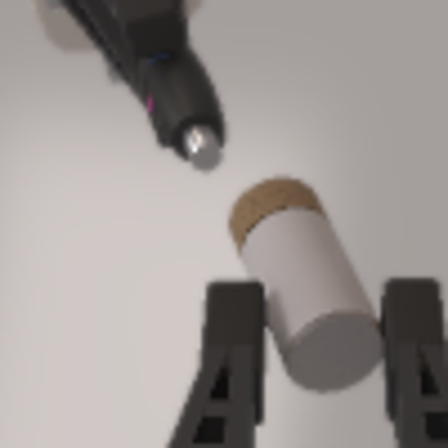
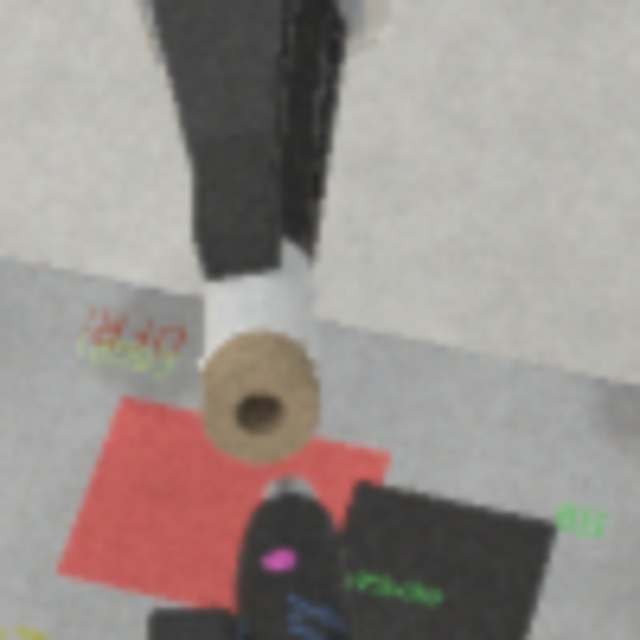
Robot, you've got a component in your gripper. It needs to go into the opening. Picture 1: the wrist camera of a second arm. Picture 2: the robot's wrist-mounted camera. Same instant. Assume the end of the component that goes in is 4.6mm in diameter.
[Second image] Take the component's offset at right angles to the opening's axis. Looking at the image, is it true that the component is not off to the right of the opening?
No
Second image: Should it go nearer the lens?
No
